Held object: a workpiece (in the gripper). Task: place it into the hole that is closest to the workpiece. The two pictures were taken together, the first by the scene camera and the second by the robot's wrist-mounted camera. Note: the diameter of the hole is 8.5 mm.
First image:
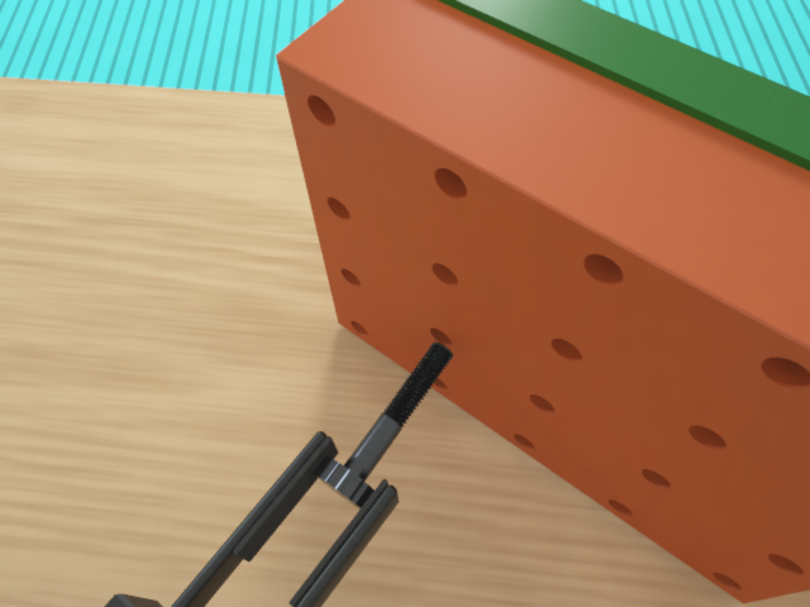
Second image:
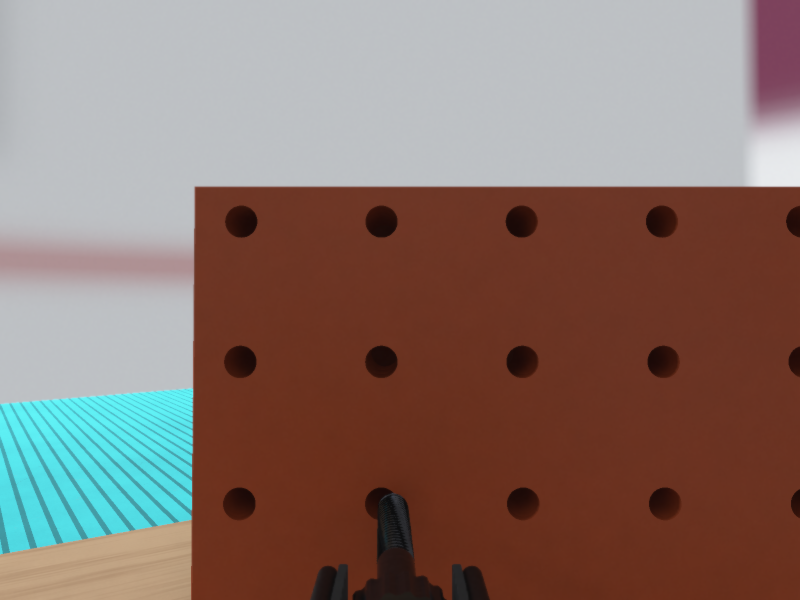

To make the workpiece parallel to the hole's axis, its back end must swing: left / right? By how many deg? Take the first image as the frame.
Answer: 3° left
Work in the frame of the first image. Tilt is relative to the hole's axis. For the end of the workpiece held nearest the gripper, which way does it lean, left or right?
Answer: right
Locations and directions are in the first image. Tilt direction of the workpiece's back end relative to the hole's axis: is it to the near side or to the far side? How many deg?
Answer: 4° to the far side
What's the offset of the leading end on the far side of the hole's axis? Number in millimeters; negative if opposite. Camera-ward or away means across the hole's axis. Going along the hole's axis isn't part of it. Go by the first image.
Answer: -0.8
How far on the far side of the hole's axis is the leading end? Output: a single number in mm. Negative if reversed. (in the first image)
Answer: -0.8
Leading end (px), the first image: (443, 349)
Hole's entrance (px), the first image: (440, 337)
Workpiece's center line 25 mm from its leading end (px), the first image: (396, 414)
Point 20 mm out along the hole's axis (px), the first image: (402, 384)
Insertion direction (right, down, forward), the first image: [0.61, -0.70, 0.38]
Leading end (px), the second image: (392, 507)
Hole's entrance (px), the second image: (381, 503)
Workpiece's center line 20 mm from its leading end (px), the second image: (394, 546)
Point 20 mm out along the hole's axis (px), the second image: (378, 534)
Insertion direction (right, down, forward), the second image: [0.00, 0.02, 1.00]
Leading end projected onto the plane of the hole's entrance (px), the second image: (393, 503)
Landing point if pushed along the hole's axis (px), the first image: (448, 342)
